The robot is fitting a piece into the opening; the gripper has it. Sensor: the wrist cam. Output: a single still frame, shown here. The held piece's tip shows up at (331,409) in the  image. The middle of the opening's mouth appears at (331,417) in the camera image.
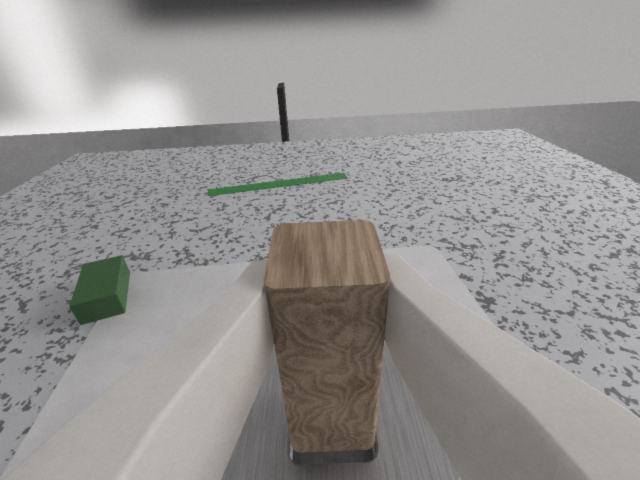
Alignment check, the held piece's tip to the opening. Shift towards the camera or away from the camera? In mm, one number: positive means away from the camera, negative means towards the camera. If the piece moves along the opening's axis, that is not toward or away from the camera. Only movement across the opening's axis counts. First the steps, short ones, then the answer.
Bottom at (331,409), opening at (331,417)
Gap along the axis ≈ 8.5 mm
Pushed straight in, it lands at (331,419)
Its miss has a component of 2.1 px towards the camera
Scale that way ≈ 2.13 px/mm
Offset = 2.1 / 2.13 = 1.0 mm
Answer: 1.0
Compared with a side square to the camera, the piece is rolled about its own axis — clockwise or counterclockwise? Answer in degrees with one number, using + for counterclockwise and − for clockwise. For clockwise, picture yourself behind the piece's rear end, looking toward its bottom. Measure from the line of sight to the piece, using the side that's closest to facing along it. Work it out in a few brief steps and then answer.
Across its bottom, its midline runs from (292,410) to (369,407)
Square to the camera, that would run from (292,410) to (369,408)
So it's rolled about 1° counterclockwise
Answer: 1
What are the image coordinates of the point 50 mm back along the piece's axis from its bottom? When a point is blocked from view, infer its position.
(328,332)
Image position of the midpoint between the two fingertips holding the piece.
(326,288)
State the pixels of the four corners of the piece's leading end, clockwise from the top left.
(294,376), (364,373), (376,449), (290,452)
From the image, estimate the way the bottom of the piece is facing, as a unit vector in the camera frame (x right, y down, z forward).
[0.04, 0.84, 0.53]
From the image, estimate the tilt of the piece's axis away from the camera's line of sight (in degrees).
30 degrees
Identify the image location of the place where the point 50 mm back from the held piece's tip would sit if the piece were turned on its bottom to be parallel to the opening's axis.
(328,332)
